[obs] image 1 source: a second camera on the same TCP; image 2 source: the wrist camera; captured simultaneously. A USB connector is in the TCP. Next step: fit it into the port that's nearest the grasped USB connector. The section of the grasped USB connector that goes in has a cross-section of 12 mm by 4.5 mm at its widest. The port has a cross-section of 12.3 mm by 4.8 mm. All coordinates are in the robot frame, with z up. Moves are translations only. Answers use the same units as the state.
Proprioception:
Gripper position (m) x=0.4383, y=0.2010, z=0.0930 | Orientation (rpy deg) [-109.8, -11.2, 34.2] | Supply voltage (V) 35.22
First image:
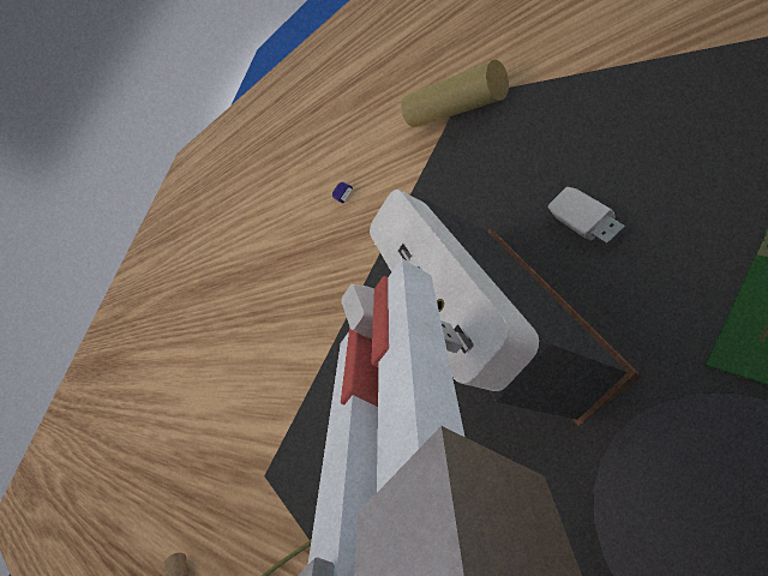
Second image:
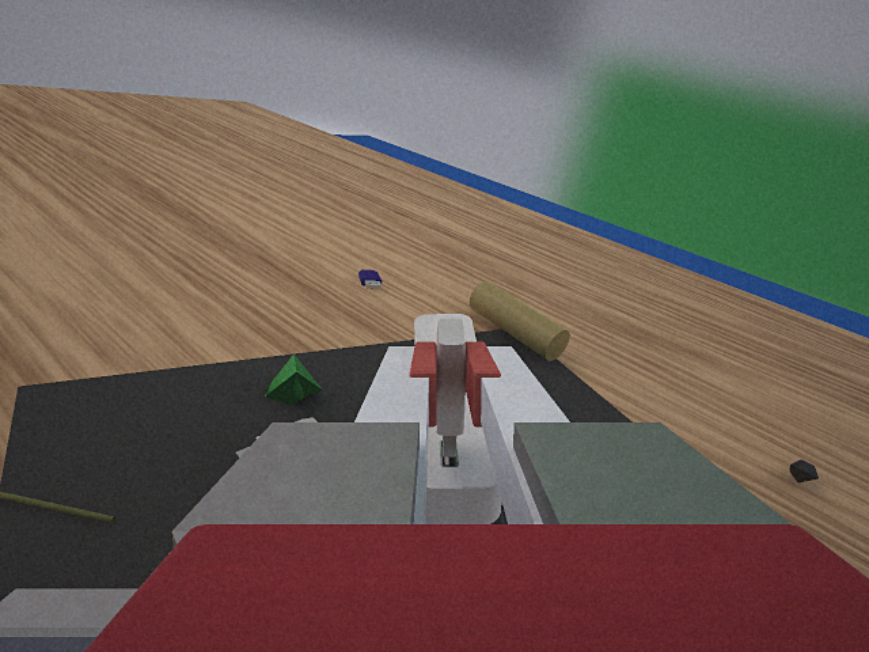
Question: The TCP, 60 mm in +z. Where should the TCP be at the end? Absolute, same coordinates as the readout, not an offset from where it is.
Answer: x=0.4383, y=0.2010, z=0.1530
